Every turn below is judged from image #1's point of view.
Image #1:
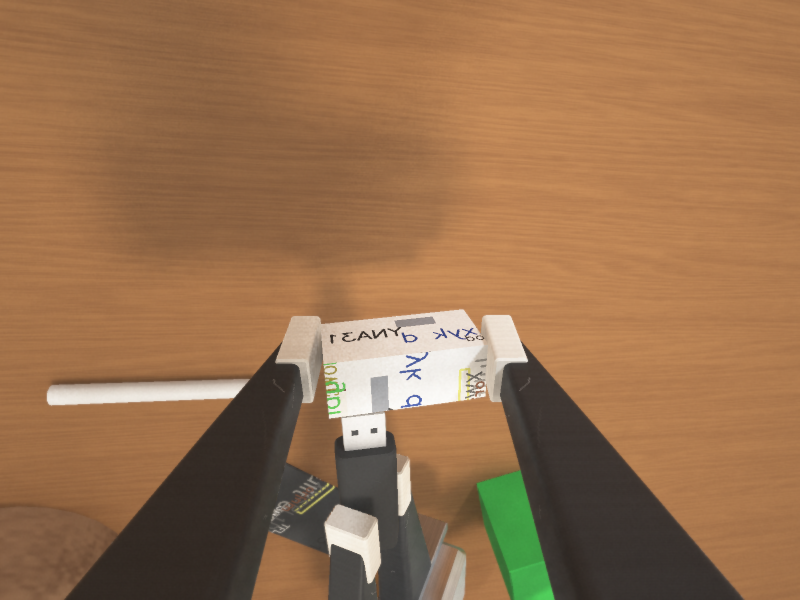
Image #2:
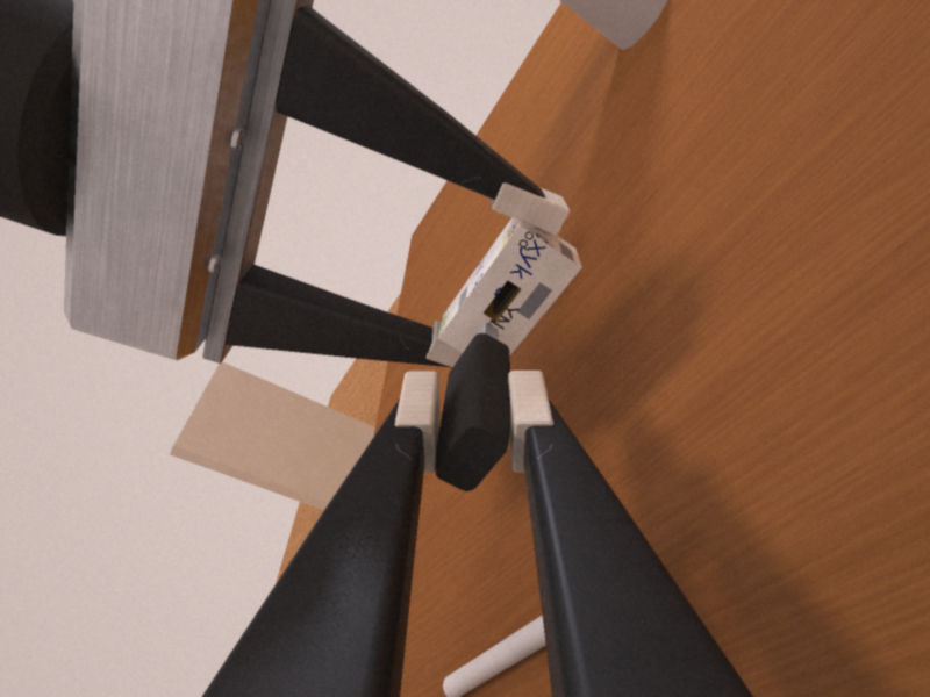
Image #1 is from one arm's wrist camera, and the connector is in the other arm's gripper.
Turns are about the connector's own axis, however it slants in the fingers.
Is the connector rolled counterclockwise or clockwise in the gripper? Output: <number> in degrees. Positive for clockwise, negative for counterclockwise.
-31.5
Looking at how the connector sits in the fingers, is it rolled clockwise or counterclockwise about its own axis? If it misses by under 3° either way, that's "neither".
counterclockwise
